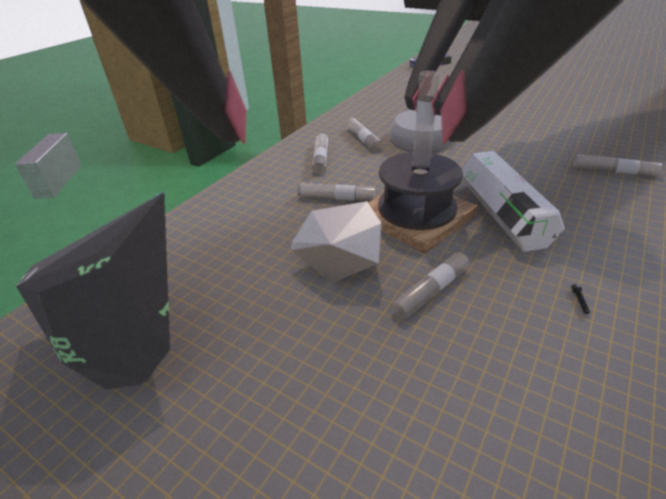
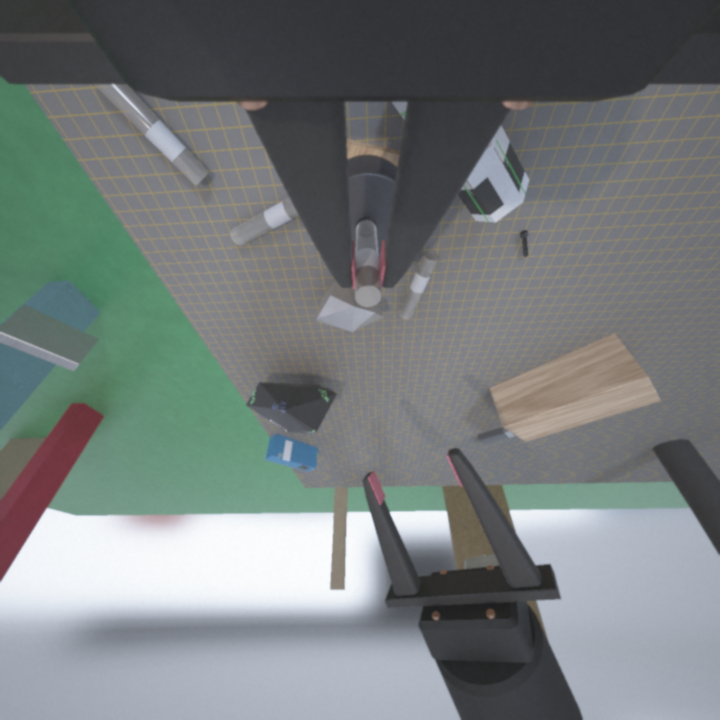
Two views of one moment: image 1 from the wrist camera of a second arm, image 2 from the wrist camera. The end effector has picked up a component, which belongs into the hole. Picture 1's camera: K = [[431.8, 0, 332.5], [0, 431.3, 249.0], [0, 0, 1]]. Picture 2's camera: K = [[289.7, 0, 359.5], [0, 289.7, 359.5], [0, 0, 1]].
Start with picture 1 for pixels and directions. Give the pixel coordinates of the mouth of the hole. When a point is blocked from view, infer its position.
(420, 169)
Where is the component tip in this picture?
(421, 164)
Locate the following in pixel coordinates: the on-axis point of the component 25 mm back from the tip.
(424, 125)
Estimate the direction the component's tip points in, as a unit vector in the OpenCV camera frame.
[0.04, 0.78, 0.62]
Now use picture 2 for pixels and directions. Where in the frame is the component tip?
(366, 229)
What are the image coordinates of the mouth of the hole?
(366, 227)
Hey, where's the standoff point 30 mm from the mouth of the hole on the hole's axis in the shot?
(367, 259)
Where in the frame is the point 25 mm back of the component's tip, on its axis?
(366, 256)
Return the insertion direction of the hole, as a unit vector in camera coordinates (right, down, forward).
[0.00, -0.77, 0.63]
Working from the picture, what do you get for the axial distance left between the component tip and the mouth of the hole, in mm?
3
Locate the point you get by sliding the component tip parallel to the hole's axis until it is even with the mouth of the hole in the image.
(366, 226)
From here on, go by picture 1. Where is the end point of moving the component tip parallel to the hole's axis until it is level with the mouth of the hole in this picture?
(420, 169)
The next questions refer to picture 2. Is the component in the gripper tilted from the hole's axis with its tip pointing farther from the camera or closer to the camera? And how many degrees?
0.0 degrees
